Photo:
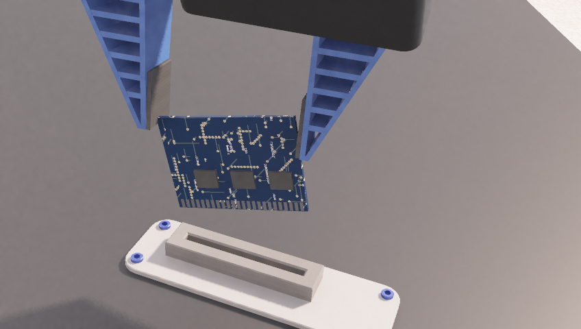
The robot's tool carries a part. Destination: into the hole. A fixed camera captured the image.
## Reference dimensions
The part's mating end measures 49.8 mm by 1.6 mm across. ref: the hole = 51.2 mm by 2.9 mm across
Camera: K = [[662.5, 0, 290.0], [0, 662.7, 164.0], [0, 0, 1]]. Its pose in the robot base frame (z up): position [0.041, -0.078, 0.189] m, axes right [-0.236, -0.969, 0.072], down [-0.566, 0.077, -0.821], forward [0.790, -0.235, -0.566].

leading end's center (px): (242,208)
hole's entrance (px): (244,253)
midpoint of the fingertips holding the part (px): (228,135)
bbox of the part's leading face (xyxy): [181, 205, 307, 211]
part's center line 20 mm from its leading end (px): (233,162)
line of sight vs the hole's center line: 47.6 deg
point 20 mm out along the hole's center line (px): (245,214)
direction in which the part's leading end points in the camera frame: [0.13, 0.85, 0.51]
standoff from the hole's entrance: 26.9 mm
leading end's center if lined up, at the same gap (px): (246,200)
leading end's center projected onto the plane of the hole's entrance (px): (240,262)
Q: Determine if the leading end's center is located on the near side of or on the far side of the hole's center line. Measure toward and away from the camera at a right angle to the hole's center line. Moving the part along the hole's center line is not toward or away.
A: near side
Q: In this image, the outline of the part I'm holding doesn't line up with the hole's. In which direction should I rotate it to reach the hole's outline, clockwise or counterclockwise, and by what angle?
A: Clockwise, 6.8°.
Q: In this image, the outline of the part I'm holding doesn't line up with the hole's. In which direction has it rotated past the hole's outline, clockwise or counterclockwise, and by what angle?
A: Counterclockwise, 6.8°.
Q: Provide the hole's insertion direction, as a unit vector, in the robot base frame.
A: [0.00, 0.00, -1.00]
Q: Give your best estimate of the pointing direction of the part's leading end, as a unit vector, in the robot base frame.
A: [-0.11, -0.18, -0.98]
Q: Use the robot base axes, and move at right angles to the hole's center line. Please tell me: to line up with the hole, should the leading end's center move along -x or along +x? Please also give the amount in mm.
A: 4.7 mm +x
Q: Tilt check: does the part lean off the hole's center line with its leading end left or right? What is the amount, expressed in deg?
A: 11.5 deg right
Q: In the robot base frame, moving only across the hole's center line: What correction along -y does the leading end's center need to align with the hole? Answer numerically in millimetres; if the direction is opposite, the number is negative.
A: 2.2
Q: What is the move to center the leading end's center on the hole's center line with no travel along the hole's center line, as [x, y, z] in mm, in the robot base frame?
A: [4.7, -2.2, 0.0]
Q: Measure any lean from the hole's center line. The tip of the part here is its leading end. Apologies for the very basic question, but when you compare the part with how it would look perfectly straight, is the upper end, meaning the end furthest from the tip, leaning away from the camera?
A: Yes
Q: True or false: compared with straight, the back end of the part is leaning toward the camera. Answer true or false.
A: false
